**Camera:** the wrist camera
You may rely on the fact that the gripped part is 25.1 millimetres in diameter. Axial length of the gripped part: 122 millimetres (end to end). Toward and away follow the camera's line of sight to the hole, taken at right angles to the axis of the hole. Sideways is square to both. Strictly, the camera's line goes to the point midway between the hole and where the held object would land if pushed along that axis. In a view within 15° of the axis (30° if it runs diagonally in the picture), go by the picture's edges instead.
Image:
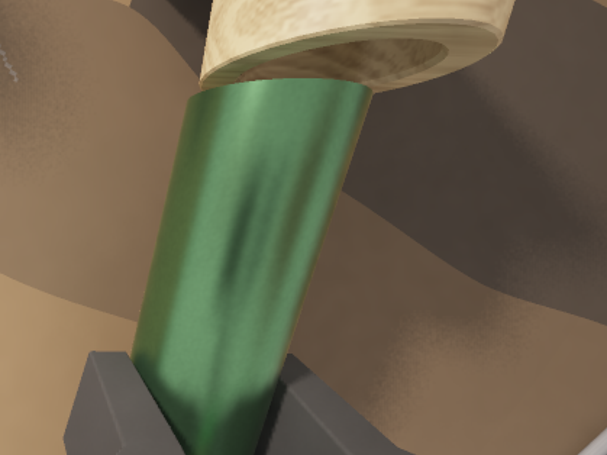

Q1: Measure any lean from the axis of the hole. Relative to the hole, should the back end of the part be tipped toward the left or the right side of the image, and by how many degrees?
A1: Toward the right side, 3.9 degrees

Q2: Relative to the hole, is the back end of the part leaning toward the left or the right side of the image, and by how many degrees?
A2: Toward the left side, 3.9 degrees

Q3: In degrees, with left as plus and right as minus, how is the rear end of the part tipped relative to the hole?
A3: +3.9°

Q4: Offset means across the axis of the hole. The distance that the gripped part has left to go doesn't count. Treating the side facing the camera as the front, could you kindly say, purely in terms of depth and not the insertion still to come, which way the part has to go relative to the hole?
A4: Toward the back

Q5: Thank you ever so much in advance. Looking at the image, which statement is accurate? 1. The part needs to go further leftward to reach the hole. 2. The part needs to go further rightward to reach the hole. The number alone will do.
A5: 2

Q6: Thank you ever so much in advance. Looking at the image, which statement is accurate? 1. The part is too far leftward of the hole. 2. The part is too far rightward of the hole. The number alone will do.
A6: 1
